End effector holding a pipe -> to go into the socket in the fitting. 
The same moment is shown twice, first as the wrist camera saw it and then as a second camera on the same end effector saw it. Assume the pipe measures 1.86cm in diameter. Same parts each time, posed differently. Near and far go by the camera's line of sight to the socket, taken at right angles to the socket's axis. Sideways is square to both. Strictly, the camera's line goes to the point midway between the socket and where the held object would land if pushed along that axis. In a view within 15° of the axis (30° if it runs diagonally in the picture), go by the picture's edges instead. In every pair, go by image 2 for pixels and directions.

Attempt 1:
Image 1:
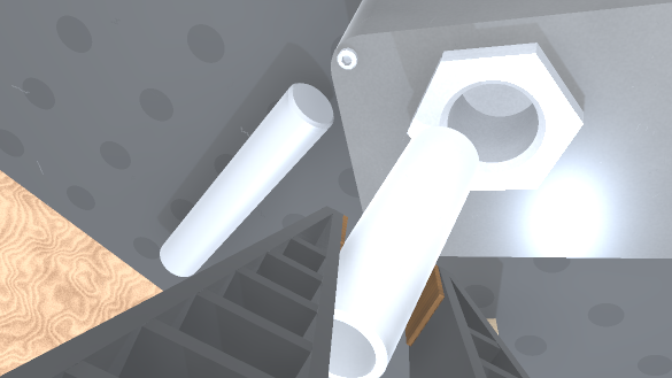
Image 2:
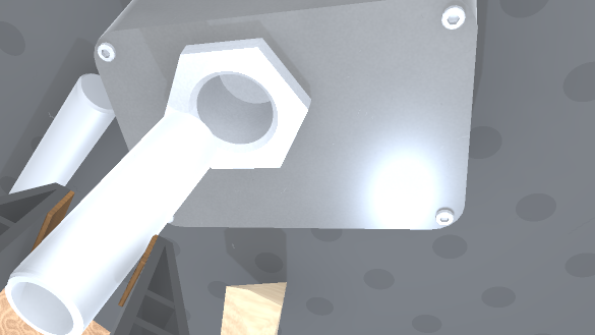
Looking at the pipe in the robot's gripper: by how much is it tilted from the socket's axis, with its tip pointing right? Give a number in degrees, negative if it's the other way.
+8
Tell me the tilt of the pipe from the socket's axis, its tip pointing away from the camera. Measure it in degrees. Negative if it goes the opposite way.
0
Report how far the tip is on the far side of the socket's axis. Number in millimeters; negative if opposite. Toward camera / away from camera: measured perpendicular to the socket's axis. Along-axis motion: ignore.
+7.1
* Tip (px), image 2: (186, 143)
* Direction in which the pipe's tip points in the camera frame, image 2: [0.38, -0.64, 0.67]

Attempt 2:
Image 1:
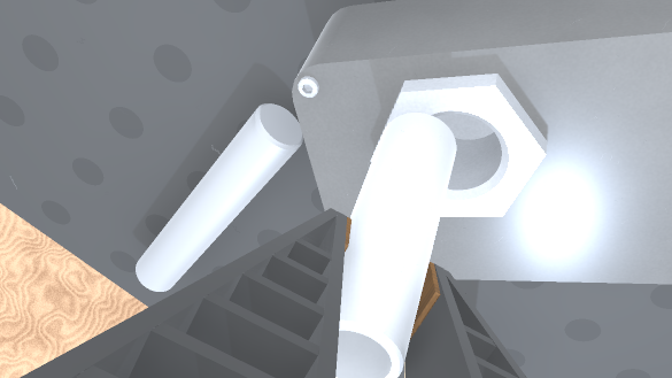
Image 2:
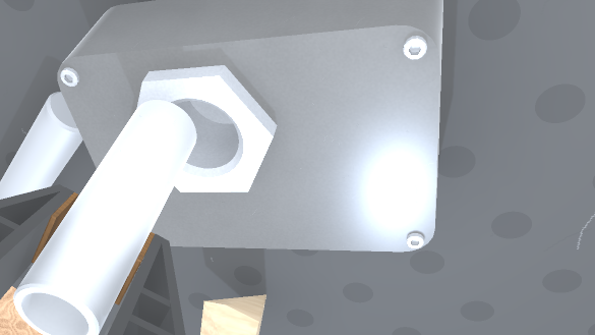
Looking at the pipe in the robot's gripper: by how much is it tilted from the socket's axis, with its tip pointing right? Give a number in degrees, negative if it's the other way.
+1
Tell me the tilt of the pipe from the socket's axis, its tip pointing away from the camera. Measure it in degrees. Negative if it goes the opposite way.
+1
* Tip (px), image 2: (164, 129)
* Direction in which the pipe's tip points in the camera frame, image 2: [0.26, -0.71, 0.65]

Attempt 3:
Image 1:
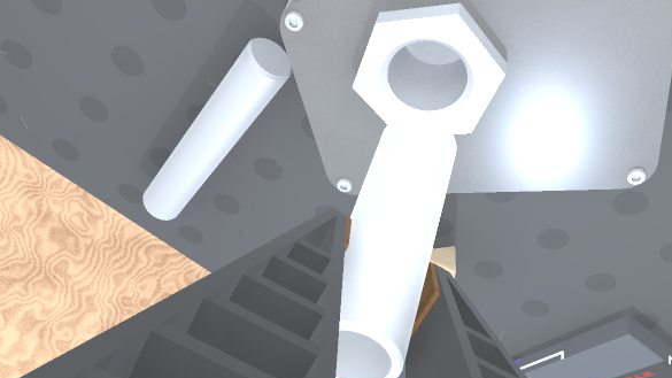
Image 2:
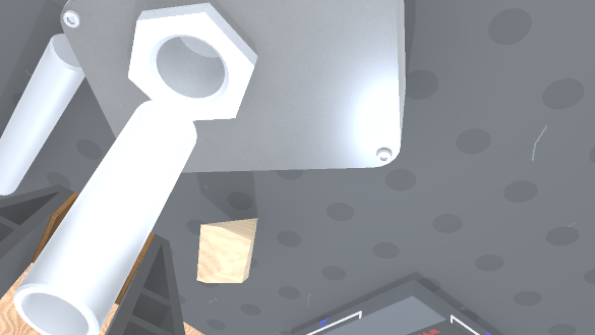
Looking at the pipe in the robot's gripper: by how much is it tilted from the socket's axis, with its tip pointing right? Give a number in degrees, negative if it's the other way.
+4
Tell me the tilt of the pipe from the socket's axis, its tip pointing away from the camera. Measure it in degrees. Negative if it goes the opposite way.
+5
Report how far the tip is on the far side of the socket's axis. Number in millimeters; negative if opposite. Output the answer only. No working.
-6.0
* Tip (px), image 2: (164, 129)
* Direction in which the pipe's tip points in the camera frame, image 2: [0.26, -0.71, 0.65]

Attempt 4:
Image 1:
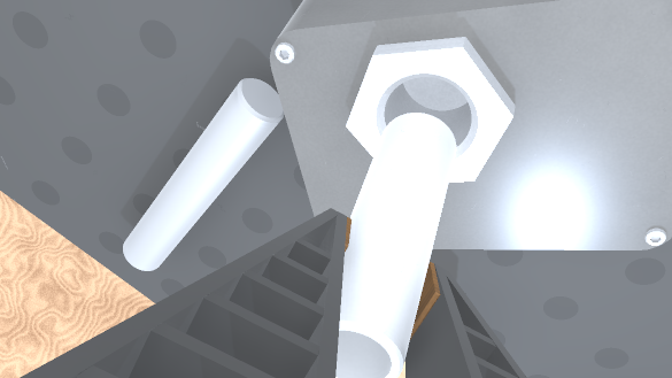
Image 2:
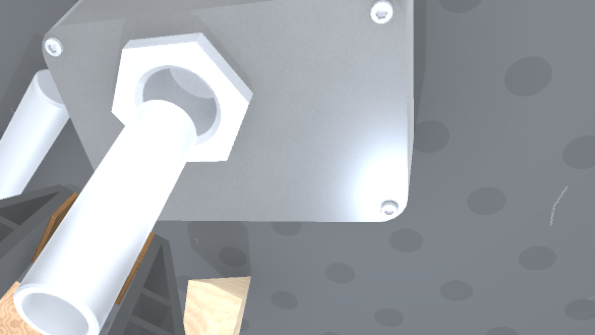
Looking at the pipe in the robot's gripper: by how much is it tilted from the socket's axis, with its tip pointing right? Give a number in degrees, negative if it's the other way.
0
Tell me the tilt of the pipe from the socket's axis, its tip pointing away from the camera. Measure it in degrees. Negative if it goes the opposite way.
0
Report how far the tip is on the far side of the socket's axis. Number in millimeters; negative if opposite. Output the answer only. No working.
0.0
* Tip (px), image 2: (164, 129)
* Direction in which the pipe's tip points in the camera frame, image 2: [0.26, -0.71, 0.65]

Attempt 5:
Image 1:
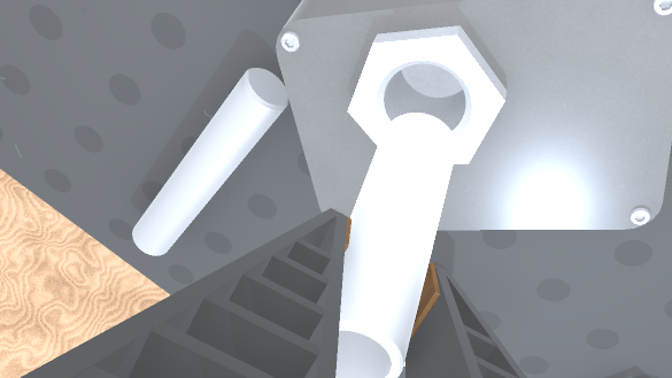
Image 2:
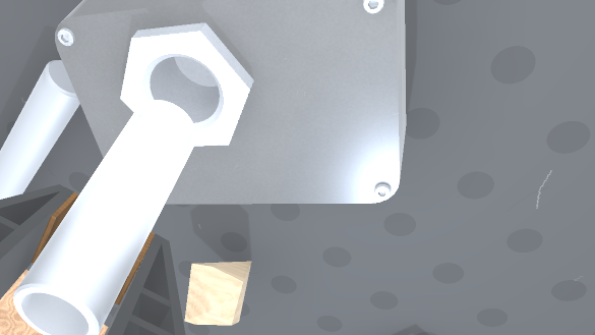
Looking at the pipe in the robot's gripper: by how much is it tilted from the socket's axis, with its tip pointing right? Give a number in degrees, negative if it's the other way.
0
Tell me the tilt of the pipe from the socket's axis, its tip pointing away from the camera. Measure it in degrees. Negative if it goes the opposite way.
0
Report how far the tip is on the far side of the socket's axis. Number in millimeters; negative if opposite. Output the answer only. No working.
-4.0
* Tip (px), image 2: (164, 129)
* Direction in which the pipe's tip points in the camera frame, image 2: [0.26, -0.71, 0.65]
